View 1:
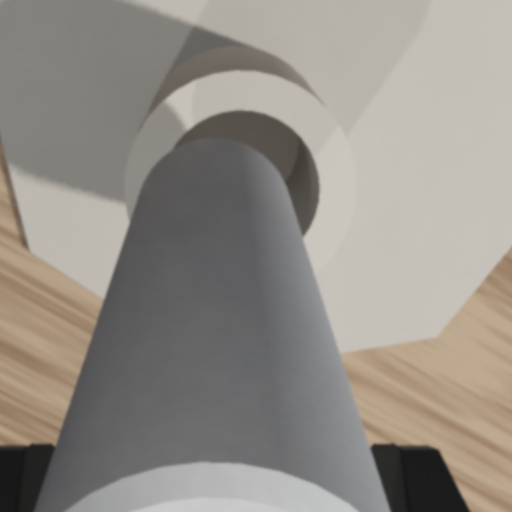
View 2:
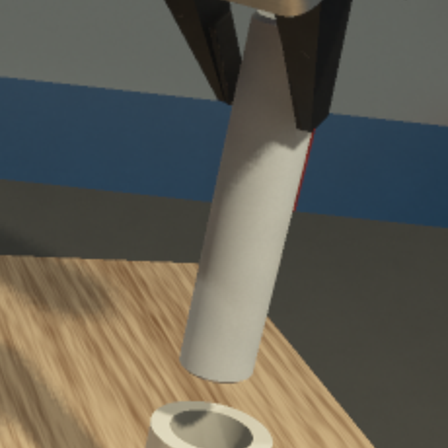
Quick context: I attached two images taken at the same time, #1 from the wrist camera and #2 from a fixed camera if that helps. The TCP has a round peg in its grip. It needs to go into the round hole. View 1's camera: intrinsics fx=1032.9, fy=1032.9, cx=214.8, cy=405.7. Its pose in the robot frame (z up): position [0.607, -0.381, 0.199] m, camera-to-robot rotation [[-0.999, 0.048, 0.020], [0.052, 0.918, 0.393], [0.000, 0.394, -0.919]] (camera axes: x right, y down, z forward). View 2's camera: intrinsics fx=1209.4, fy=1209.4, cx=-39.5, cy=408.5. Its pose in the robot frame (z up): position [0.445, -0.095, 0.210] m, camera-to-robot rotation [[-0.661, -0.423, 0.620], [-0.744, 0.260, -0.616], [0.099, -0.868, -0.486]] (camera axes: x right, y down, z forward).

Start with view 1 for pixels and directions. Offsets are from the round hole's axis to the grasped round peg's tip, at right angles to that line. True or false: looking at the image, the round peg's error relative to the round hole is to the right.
False
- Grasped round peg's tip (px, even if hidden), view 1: (214, 215)
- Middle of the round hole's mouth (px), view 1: (240, 192)
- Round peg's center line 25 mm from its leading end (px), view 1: (213, 267)
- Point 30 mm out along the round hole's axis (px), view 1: (246, 243)
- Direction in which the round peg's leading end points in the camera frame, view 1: [0.00, -0.39, 0.92]
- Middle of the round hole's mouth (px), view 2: (211, 430)
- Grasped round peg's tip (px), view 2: (215, 368)
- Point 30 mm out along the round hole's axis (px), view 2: (234, 333)
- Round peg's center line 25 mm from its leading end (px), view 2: (234, 283)
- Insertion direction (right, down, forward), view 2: [-0.10, 0.87, 0.49]
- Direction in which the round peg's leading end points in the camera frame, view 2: [-0.10, 0.87, 0.49]
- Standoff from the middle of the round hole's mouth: 18 mm
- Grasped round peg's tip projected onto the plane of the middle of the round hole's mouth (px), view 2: (202, 424)
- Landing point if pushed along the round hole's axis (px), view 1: (214, 188)
